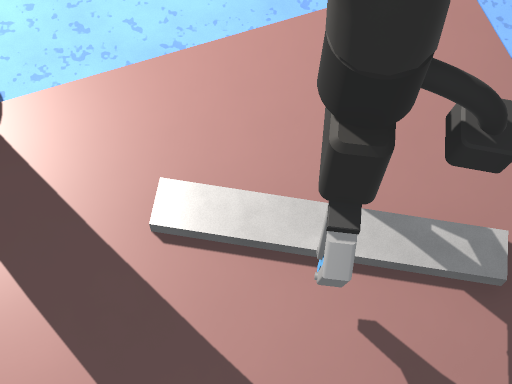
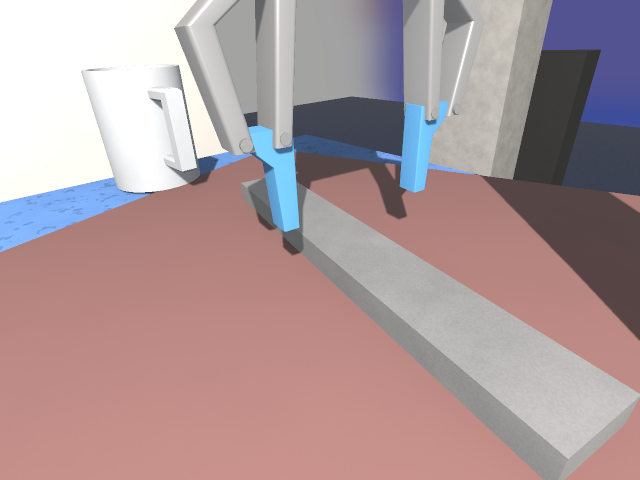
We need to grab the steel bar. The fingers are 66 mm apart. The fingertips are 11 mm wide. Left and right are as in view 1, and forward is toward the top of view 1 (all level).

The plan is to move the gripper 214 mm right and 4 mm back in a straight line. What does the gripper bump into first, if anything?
The mug
